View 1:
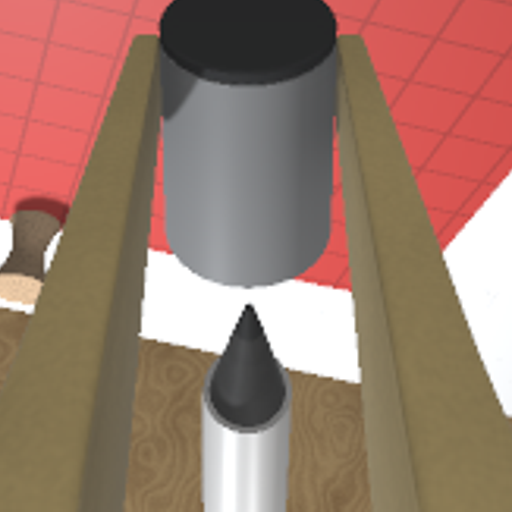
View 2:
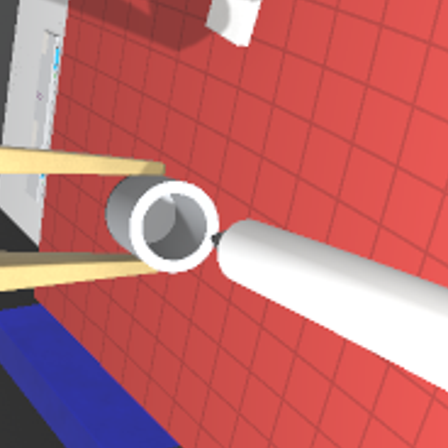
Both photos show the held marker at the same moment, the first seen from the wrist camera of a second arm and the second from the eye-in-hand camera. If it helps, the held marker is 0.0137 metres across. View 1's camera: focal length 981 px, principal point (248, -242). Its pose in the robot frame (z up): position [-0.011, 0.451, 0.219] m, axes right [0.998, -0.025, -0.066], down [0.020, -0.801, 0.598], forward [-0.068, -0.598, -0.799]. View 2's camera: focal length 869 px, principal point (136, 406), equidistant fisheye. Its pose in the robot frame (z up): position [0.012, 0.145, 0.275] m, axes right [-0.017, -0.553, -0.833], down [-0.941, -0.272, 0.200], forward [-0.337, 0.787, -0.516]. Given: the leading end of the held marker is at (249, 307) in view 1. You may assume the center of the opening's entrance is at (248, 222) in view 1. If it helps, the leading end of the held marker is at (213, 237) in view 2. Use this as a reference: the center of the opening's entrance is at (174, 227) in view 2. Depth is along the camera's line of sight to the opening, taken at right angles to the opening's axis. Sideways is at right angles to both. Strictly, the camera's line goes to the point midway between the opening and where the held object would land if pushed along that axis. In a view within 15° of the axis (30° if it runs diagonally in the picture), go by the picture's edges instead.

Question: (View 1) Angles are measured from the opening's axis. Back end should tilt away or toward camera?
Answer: toward
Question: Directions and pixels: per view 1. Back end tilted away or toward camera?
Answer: away
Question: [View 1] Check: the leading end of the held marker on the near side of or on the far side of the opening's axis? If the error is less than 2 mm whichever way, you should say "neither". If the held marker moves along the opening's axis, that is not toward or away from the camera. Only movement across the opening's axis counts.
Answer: Far side
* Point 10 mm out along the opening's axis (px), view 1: (248, 280)
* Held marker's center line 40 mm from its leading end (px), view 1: (245, 482)
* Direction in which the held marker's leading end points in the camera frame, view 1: [0.02, -0.93, -0.38]
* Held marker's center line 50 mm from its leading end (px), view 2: (325, 284)
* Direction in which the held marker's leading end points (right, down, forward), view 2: [-0.33, -0.34, 0.88]
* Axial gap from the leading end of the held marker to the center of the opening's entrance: 19 mm
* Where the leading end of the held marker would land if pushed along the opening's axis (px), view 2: (189, 226)
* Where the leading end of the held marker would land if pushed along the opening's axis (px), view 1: (249, 201)
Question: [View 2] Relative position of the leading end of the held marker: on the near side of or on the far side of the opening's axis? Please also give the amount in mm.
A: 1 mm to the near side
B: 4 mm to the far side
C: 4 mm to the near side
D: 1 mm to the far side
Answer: B
